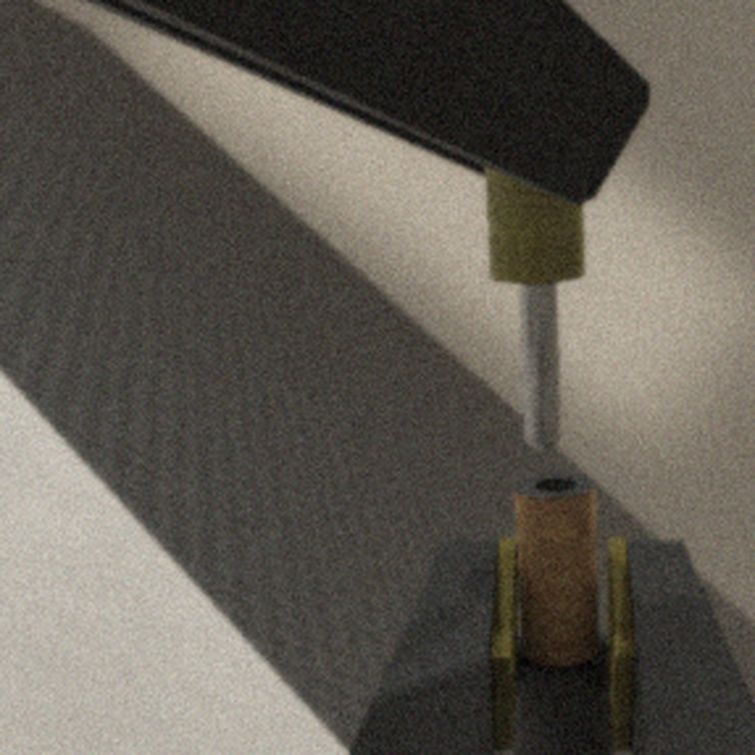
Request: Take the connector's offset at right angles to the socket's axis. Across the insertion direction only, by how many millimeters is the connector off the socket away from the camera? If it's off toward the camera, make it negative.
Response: -1.7 mm

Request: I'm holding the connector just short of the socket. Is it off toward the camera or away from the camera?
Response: It's off toward the camera.

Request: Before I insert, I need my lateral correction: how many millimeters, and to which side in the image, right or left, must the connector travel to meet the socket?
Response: 1.0 mm, right
